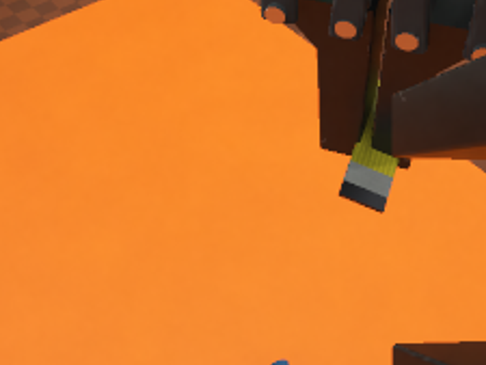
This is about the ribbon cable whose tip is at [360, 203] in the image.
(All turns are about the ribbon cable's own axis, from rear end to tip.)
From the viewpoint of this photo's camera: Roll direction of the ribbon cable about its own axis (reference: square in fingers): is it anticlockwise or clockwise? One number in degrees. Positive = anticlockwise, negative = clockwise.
-14

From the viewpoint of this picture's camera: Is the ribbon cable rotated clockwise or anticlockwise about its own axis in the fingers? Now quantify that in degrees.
Clockwise, 14 deg
